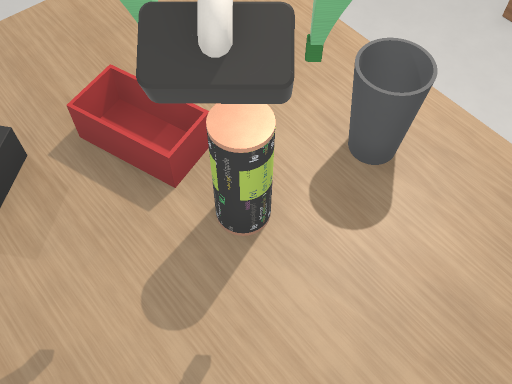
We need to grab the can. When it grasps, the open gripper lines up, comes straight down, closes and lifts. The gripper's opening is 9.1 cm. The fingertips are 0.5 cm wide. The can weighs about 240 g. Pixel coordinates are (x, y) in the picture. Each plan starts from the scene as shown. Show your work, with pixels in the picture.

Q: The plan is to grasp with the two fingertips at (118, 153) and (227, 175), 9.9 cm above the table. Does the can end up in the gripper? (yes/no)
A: Way in: a finger hits the can at (228, 145).
Answer: no

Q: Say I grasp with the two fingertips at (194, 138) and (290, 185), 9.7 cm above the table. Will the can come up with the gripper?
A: Way in: clear.
The fingers overlap it by 3.7 cm from their tips.
Width at the pads: 5.0 cm
Once gripped, the pads press on it about 15° from head-on.
Weight: about 240 g
Center of mass: (242, 171), 1.0 cm horizontally from the middle of where it's gripped
The pads can hold that.
Answer: Yes.
